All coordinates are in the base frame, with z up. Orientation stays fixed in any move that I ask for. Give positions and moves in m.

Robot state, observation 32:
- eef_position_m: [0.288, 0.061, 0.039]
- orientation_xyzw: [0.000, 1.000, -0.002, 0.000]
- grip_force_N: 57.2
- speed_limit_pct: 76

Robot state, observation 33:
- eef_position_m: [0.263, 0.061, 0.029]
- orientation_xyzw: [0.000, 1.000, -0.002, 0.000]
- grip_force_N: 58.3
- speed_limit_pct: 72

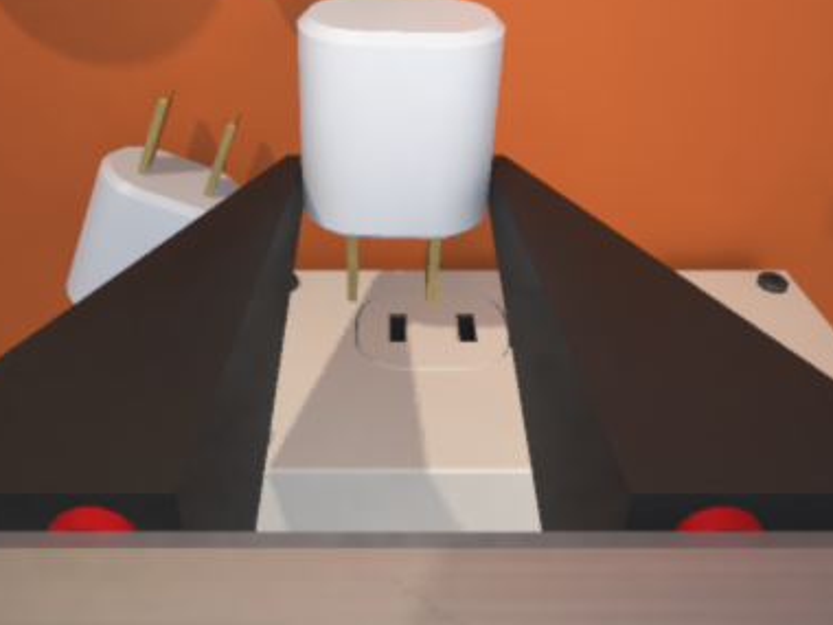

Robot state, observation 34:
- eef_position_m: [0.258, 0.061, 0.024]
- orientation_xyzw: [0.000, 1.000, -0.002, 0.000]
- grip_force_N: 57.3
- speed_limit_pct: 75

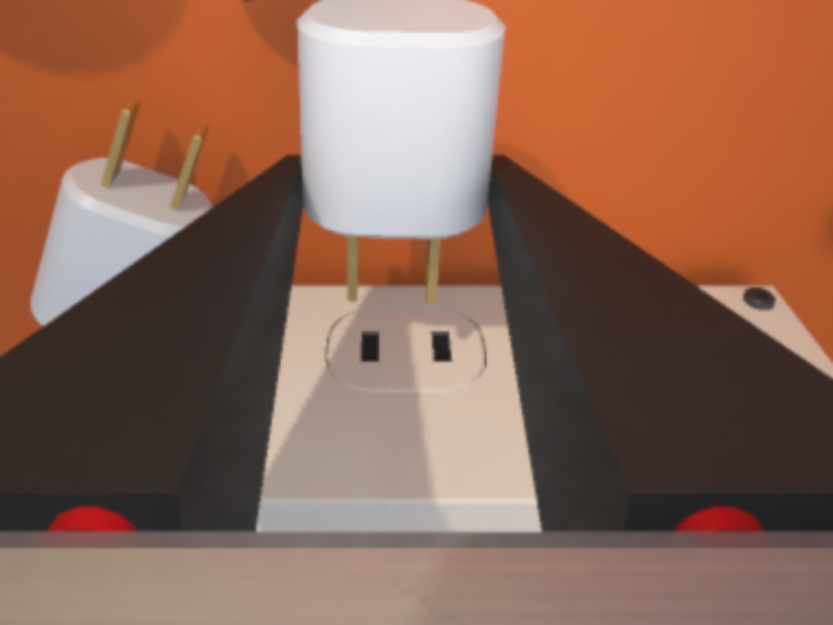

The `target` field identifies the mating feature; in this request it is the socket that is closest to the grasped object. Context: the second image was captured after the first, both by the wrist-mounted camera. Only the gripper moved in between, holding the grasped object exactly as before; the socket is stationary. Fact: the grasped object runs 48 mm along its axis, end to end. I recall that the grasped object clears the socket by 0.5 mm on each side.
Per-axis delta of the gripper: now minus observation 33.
[-0.005, 0.000, -0.005]
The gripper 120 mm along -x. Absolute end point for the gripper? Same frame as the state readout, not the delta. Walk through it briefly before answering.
Now at [0.258, 0.061, 0.024]
Move by [-0.120, 0.000, 0.000]
x: 0.258 - 0.120 = 0.138
y: 0.061 + 0.000 = 0.061
z: 0.024 + 0.000 = 0.024
Answer: [0.138, 0.061, 0.024]
